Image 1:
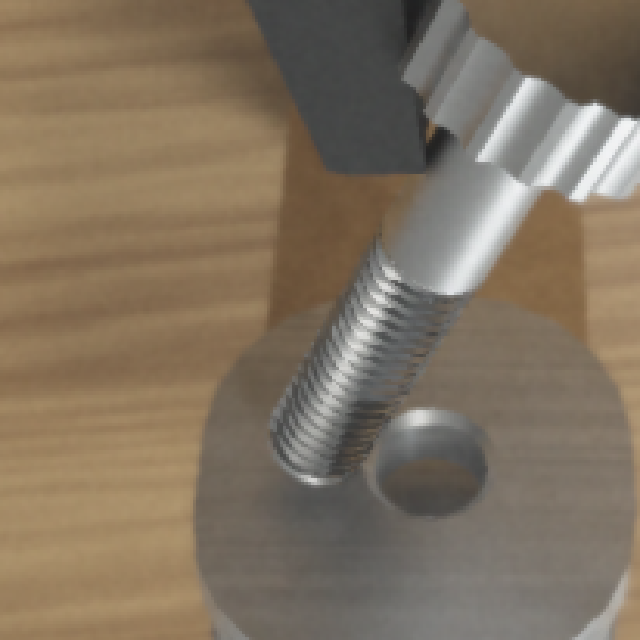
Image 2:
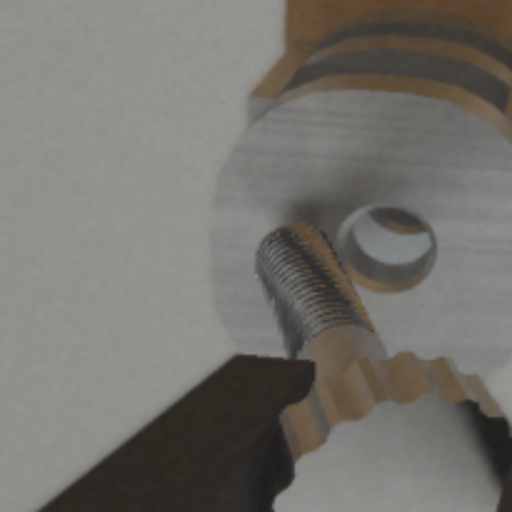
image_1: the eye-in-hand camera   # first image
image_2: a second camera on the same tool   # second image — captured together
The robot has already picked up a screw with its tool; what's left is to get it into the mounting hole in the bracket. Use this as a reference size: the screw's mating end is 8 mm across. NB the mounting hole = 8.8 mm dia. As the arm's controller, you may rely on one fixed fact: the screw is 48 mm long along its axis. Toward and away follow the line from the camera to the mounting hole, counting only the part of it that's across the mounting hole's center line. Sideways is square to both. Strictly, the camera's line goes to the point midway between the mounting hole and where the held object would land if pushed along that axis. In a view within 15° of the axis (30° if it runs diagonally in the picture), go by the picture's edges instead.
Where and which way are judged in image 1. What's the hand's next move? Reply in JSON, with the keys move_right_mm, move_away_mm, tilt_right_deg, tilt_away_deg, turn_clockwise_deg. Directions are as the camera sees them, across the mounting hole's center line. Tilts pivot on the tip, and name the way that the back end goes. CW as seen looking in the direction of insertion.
{"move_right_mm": 8.8, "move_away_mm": -0.3, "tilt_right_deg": -21, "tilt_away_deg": 1, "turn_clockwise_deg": 0}
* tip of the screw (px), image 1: (314, 443)
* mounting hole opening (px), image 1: (431, 463)
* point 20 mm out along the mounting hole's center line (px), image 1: (434, 301)
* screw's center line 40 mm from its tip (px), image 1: (532, 89)
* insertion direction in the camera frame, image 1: [-0.12, 0.64, 0.76]
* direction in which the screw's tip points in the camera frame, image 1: [-0.47, 0.60, 0.65]
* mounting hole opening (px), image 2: (386, 248)
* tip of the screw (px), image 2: (293, 256)
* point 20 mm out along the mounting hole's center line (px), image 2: (352, 337)
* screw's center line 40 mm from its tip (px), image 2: (381, 458)
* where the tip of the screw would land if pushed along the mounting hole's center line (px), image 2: (299, 245)
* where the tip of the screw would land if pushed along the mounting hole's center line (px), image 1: (316, 464)
